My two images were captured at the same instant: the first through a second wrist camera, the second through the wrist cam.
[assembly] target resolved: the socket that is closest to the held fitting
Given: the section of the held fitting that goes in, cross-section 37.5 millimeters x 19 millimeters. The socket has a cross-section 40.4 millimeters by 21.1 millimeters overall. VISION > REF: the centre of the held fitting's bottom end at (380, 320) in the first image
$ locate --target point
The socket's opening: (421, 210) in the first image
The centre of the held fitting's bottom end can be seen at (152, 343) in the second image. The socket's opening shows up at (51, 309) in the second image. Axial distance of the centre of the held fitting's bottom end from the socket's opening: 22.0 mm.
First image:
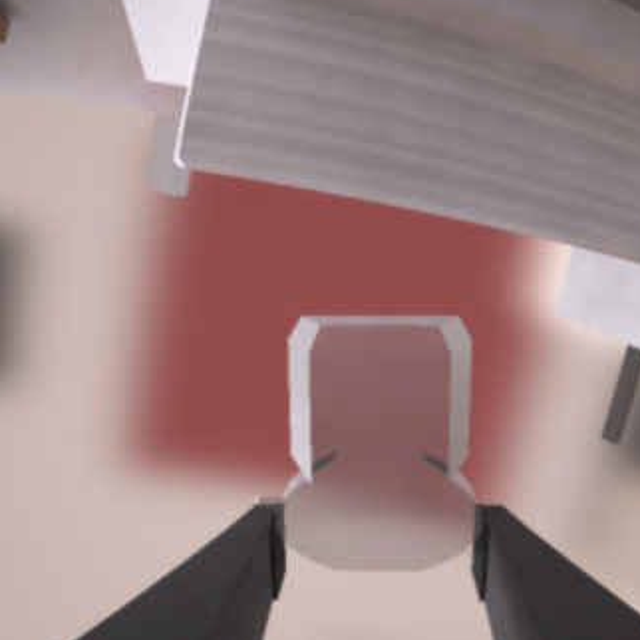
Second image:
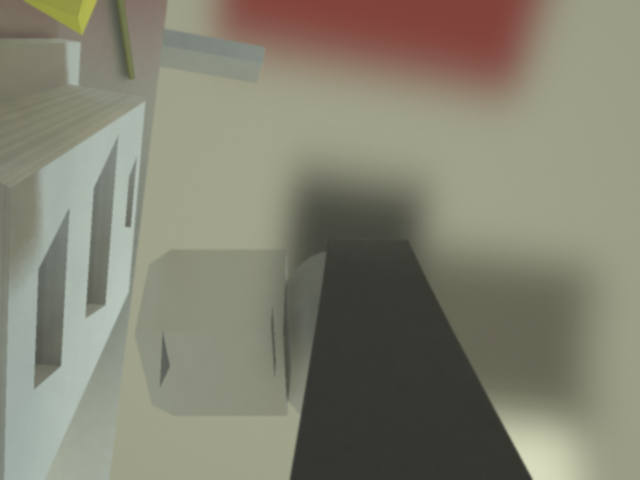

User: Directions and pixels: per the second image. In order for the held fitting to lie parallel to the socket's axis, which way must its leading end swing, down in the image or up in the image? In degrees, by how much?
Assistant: 6° up
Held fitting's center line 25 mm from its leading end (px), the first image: (379, 447)
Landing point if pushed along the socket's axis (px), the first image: (403, 206)
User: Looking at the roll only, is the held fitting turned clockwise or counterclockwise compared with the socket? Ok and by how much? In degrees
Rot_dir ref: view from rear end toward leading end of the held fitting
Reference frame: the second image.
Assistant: 17° counterclockwise
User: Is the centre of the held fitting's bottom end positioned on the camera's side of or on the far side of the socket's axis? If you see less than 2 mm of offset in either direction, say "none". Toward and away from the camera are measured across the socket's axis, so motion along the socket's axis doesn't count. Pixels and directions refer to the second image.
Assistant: none
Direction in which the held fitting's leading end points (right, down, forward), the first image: [0.00, -0.98, -0.21]
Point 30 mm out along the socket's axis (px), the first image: (389, 359)
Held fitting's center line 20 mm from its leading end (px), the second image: (243, 343)
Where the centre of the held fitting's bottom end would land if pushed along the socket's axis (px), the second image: (47, 333)
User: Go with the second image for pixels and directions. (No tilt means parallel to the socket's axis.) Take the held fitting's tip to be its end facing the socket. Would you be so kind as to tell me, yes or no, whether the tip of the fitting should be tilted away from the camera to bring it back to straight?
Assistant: No
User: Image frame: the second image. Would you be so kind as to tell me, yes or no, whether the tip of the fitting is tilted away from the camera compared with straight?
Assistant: Yes
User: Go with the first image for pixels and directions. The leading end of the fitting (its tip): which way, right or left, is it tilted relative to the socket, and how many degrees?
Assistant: Left, 12°
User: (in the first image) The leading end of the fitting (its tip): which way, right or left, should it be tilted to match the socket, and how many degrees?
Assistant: Right, 12°
